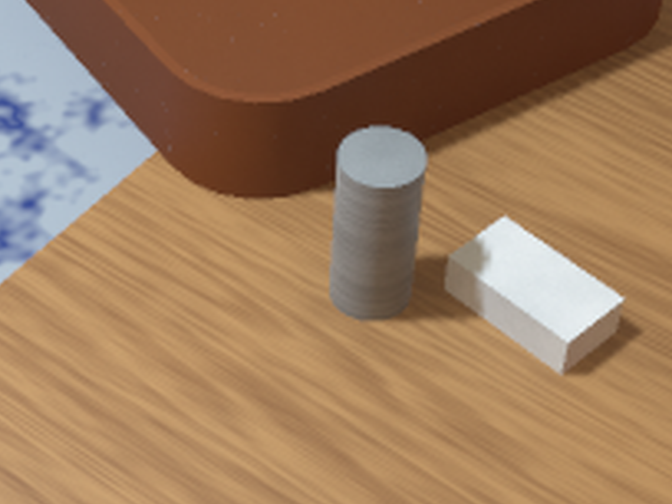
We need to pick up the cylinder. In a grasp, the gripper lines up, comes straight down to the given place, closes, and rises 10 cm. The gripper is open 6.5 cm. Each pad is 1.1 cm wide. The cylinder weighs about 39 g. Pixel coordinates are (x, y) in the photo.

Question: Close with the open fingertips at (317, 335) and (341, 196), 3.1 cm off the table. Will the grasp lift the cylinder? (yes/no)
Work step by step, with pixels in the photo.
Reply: Way in: clear.
The fingers overlap it by 3.4 cm from their tips.
They only catch its edge, so the first finger pushes it aside.
Answer: no
